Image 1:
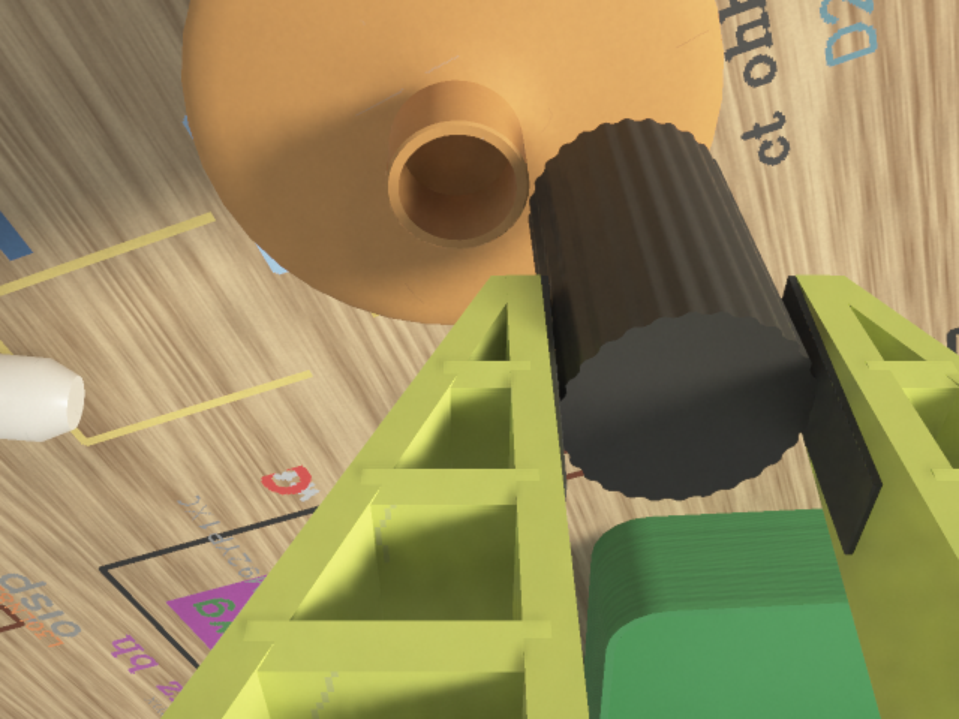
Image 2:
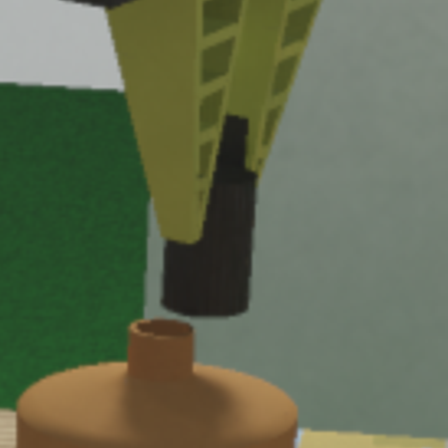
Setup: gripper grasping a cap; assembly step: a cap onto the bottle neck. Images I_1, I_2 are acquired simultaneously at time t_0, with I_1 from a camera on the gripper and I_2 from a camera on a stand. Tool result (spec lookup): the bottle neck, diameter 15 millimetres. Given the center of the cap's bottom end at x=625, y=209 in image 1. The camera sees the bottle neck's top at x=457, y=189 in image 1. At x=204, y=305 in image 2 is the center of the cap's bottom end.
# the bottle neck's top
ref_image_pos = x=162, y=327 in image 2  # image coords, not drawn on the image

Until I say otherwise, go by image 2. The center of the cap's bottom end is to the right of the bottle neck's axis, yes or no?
Yes

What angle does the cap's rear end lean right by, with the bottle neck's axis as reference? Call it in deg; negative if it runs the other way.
+1

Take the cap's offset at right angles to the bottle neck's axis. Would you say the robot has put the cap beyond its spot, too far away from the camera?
Yes

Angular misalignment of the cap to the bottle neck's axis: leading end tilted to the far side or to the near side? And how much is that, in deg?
0 degrees
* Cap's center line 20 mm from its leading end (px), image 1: x=660, y=327
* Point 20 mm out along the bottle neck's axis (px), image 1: x=461, y=301
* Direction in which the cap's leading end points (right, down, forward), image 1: [-0.03, -0.64, 0.77]
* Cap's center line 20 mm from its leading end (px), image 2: x=210, y=221
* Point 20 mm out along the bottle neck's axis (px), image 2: x=166, y=241
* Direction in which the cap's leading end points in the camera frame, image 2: [-0.08, 0.99, 0.15]
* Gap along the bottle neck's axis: 1.2 mm
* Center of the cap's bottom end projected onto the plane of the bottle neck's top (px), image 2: x=204, y=310
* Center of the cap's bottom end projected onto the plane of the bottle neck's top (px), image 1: x=624, y=203
